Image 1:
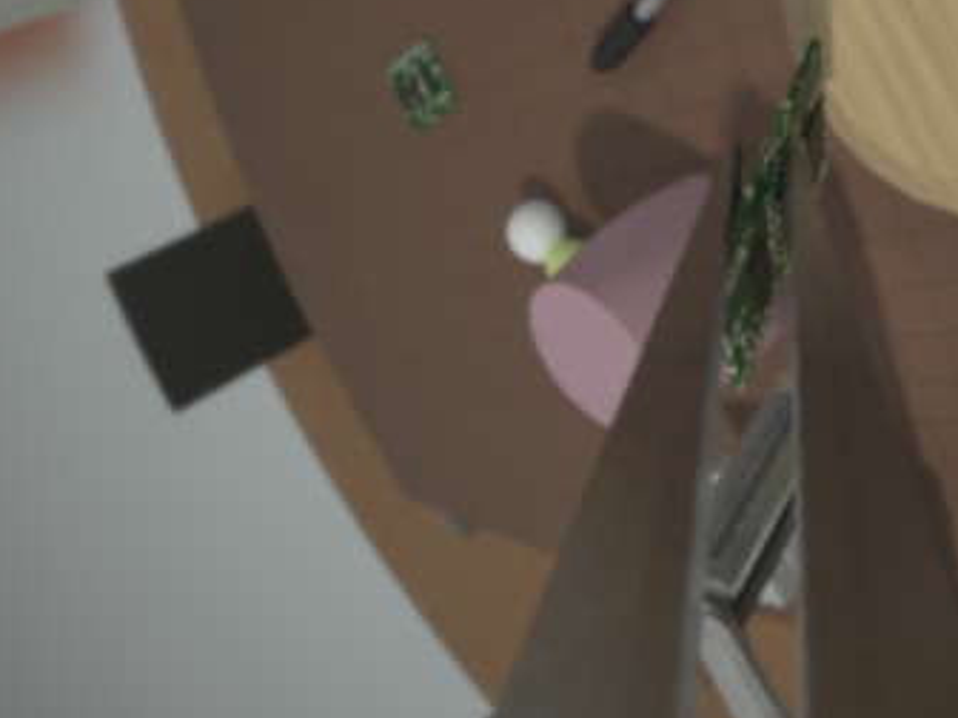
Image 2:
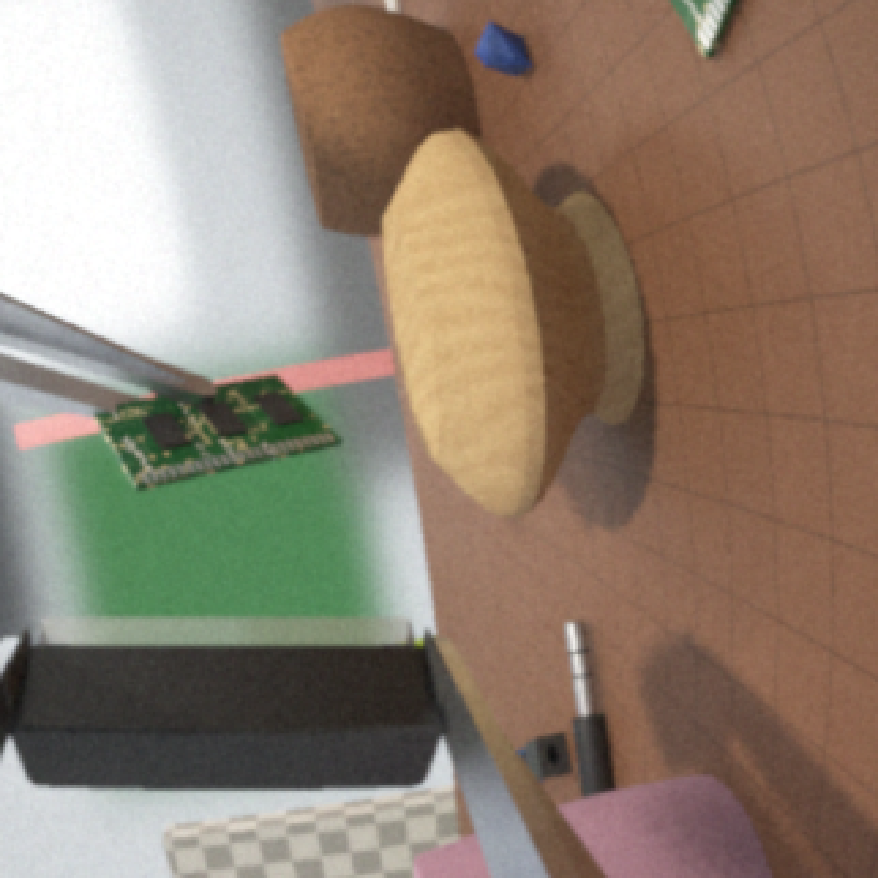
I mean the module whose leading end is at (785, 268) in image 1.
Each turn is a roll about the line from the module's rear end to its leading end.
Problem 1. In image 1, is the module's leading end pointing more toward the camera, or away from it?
Away
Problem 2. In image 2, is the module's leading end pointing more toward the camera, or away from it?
Toward
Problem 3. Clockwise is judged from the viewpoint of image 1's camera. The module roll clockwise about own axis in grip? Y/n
Yes
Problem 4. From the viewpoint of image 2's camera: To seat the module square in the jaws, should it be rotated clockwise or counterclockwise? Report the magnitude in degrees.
18.4° clockwise
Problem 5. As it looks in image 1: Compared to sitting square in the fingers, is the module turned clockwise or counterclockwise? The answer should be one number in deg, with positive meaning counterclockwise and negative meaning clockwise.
-18.4
